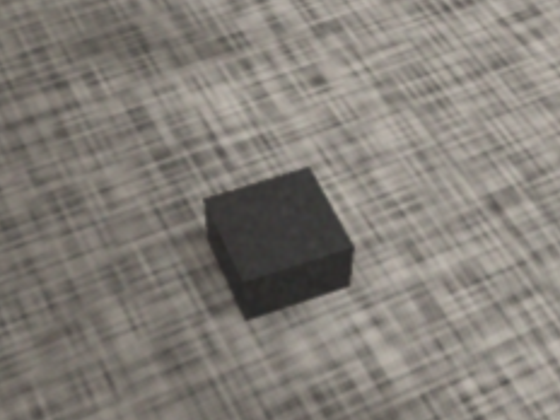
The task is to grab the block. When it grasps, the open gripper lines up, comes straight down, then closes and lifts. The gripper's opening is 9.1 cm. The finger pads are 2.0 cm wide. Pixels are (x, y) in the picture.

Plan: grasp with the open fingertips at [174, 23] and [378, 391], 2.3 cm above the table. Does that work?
No
